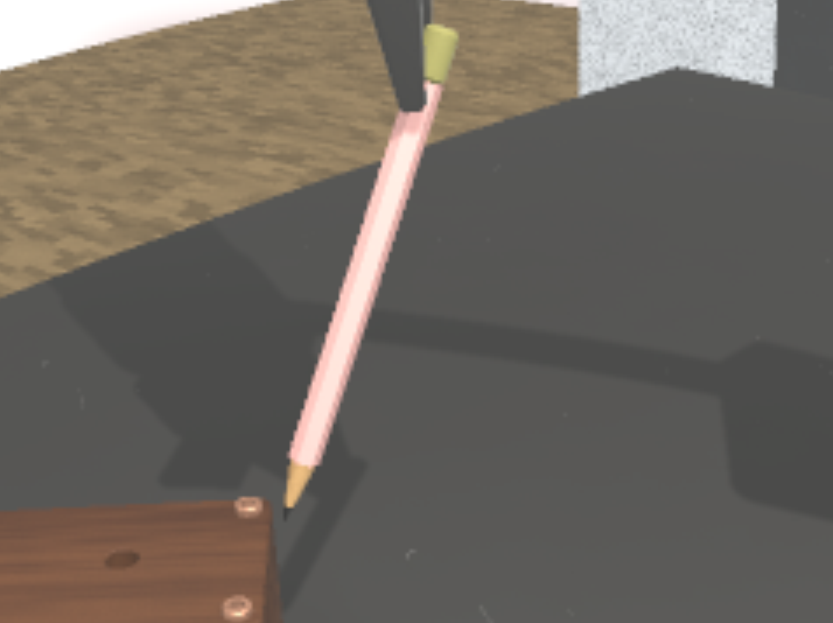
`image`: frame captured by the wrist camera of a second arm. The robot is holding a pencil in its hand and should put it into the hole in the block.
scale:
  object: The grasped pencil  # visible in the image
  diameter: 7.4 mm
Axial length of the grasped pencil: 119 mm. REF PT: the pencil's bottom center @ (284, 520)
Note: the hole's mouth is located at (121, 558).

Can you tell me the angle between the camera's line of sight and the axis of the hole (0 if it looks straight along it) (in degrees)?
57°
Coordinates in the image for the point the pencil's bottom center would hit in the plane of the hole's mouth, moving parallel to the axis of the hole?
(285, 530)
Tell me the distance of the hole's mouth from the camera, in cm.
30.3 cm
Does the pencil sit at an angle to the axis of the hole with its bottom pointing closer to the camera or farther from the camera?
Closer
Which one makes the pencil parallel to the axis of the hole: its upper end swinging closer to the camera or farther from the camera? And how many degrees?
Closer, 3°
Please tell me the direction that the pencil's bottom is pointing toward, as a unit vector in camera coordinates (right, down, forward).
[-0.27, 0.86, 0.44]
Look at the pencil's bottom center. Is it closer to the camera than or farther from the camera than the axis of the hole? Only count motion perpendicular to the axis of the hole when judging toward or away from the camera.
Farther
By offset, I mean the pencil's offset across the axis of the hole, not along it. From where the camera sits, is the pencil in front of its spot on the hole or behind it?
behind
